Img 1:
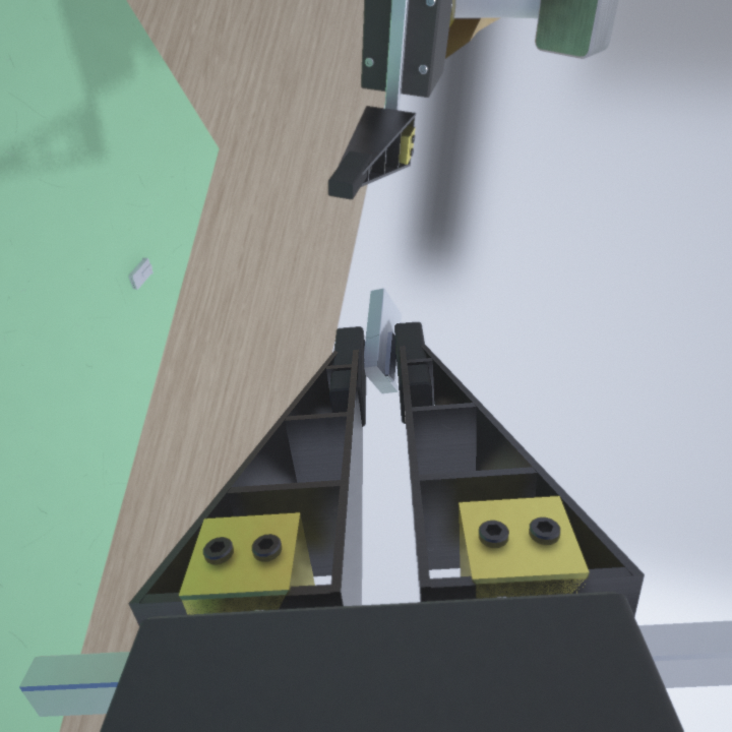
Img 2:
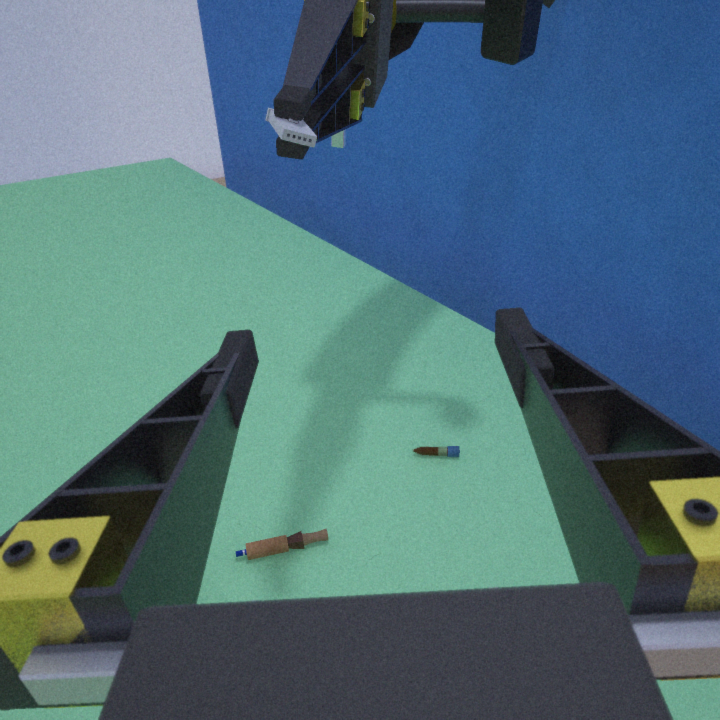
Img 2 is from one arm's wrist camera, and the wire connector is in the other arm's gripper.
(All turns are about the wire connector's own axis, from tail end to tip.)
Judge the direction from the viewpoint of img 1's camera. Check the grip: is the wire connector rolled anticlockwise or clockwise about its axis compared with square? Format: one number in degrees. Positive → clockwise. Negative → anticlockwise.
-19
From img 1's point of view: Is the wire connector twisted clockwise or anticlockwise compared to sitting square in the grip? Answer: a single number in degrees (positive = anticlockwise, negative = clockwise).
19
